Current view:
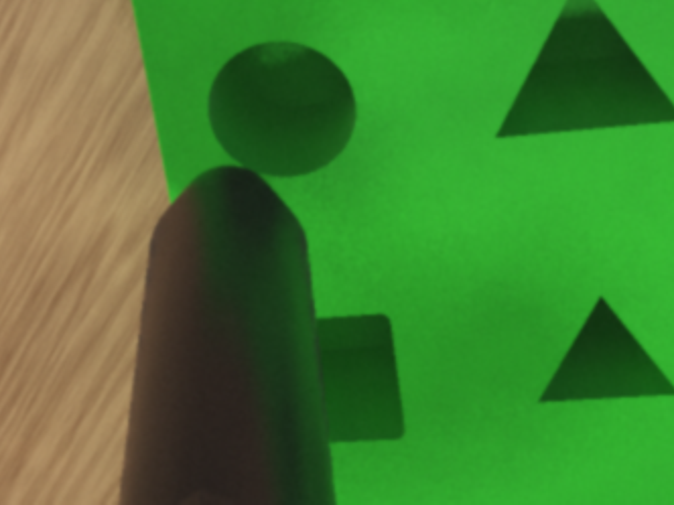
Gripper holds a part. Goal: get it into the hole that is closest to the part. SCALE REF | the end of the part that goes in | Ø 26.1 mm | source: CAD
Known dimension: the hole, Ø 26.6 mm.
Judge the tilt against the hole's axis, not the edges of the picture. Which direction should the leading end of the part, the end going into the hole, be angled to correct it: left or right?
right
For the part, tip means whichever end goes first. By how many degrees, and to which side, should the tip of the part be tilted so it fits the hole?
6° to the right
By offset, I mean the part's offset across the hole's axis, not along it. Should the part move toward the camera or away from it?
toward
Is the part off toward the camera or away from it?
away
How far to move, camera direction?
15.2 mm toward the camera.
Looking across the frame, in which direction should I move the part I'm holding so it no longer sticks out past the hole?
To the right.
